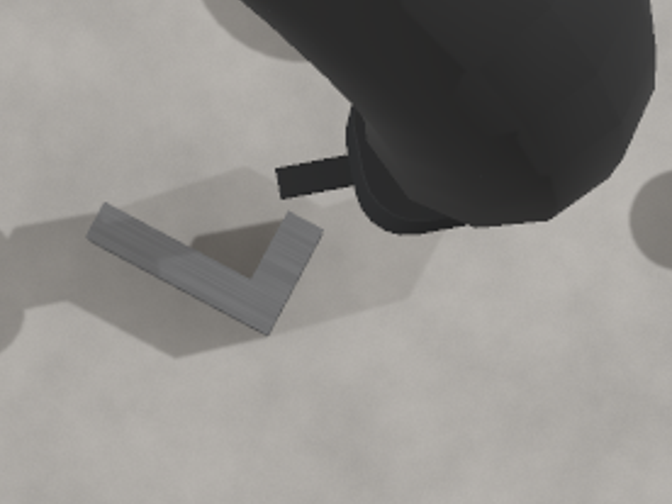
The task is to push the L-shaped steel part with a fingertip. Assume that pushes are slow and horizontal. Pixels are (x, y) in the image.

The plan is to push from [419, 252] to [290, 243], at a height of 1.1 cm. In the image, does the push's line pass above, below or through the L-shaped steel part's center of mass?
Above it

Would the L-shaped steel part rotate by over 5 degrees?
Yes
